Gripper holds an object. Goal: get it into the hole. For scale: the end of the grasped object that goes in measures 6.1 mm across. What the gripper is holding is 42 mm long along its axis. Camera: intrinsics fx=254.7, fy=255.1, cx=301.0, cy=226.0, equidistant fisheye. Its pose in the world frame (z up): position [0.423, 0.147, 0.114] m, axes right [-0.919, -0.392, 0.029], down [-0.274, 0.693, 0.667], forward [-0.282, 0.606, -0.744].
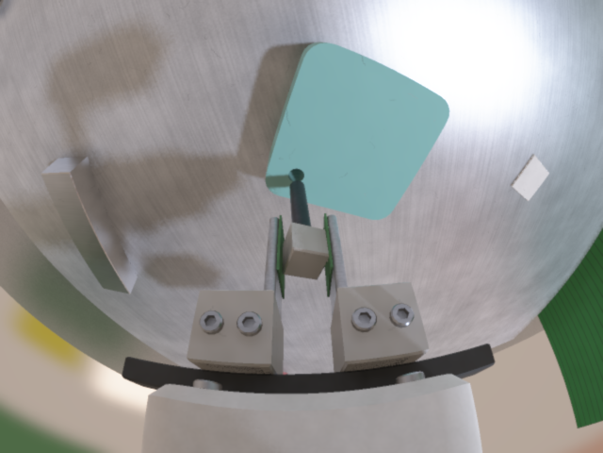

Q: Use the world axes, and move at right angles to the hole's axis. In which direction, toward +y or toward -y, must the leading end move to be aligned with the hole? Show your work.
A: Move to the right ≈ -0.2 mm, along [-0.91, -0.40, 0.00]
Move further from the camera ≈ -1.9 mm, along [-0.40, 0.91, 0.00]
y: -0.2 × -0.4 + -1.9 × 0.91 = -1.6 mm
Final answer: -y
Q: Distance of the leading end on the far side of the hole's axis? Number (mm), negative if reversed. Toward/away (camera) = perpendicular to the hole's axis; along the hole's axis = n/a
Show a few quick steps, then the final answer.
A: Leading end at (297, 187), hole at (296, 175)
Gap along the axis ≈ 5.8 mm
Pushed straight in, it lands at (296, 179)
Its miss has a component of 4.0 px further from the camera
Scale that way ≈ 2.08 px/mm
Offset = 4.0 / 2.08 = 1.9 mm
Final answer: 1.9
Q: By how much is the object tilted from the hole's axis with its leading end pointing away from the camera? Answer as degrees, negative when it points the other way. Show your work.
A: If it were straight, the object would be seen about 33° from end-on
It's seen about 29° from end-on
Its back end leans 33 - 29 = 4° nearer to the camera, so its leading end points further from the camera
Final answer: 4
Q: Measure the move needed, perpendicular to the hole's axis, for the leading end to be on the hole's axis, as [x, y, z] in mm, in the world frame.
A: [0.9, -1.7, 0.0]
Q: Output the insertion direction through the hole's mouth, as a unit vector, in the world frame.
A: [0.00, 0.00, -1.00]
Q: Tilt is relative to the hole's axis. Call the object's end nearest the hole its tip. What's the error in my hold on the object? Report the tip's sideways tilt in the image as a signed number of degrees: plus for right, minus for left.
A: -2°
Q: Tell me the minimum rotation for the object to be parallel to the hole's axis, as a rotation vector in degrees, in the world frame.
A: [-4, 1, 0]
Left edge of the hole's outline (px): (288, 175)
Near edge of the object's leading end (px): (296, 180)
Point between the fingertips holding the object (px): (303, 232)
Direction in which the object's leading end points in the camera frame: [-0.07, -0.61, 0.79]
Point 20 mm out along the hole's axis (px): (297, 205)
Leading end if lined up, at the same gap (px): (296, 183)
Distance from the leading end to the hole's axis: 1.9 mm
